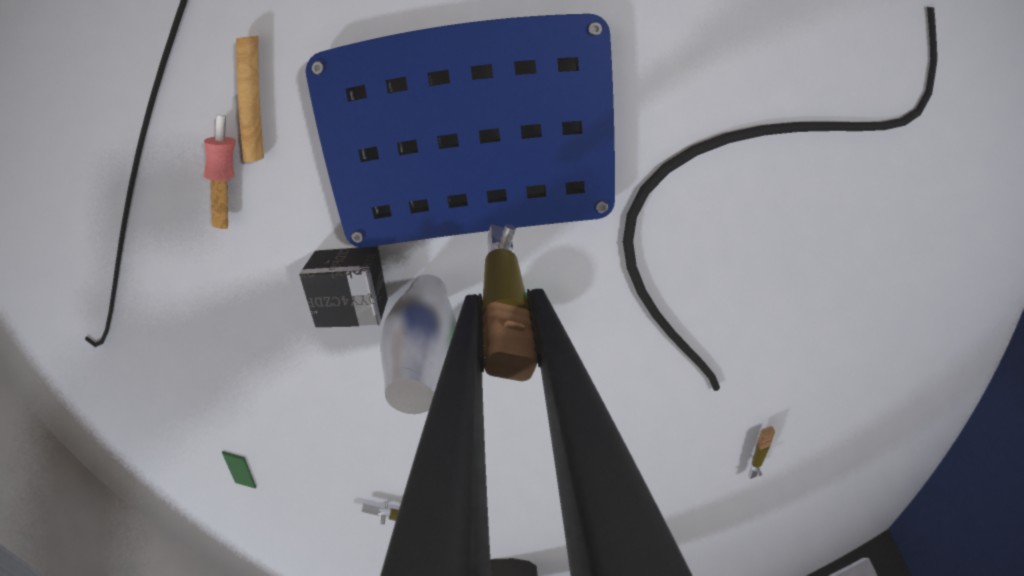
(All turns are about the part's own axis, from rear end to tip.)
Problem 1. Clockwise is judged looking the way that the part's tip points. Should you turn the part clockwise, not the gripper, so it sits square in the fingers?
No
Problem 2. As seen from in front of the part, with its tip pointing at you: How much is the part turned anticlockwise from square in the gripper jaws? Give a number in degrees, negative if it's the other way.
+21
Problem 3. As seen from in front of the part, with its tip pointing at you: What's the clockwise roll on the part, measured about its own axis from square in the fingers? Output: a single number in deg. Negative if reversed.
-21
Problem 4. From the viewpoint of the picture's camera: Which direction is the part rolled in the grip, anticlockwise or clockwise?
Clockwise
